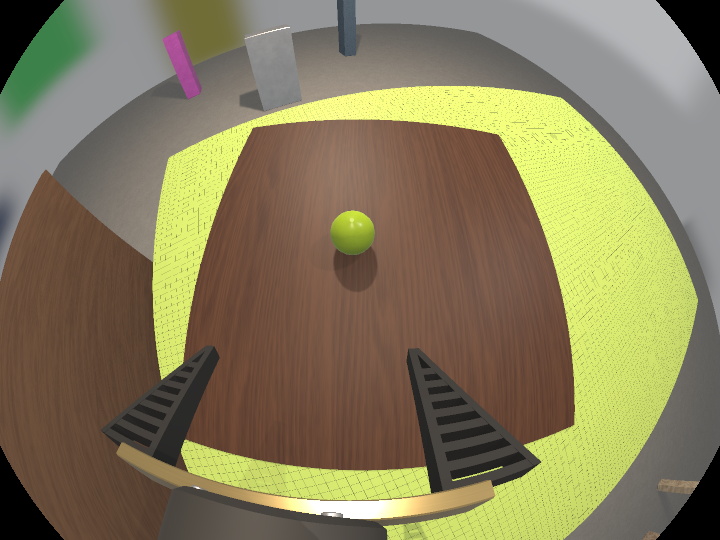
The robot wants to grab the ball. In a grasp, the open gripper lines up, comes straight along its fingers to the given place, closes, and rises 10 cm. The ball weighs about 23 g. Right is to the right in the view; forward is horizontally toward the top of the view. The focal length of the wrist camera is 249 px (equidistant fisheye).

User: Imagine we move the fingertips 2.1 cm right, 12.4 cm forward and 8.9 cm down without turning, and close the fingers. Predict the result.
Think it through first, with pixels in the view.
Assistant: Open fingertips: [308, 231] and [403, 228]
Their height above the table: 2.1 cm
Way in: clear.
The fingers overlap it by 2.4 cm from their tips.
Width at the pads: 4.1 cm
Once gripped, the pads press on it head-on.
Weight: about 23 g
Center of mass: [352, 232]
The pads can hold that.
Answer: It's held firmly, and lifts cleanly.

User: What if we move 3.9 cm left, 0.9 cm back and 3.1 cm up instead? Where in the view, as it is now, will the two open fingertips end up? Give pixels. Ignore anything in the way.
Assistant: [120, 349] and [303, 376]

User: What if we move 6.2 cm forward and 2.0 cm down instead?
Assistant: [249, 255] and [395, 251]

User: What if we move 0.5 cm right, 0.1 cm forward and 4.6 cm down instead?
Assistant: [260, 358] and [401, 358]

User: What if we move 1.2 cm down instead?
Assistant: [228, 354] and [402, 356]

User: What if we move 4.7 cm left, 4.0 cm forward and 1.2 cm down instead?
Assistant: [177, 282] and [310, 281]

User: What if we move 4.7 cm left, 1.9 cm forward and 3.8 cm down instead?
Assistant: [193, 324] and [317, 328]

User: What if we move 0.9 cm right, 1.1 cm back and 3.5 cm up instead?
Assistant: [187, 372] and [457, 378]

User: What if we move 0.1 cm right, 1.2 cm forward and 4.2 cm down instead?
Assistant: [253, 340] and [395, 340]
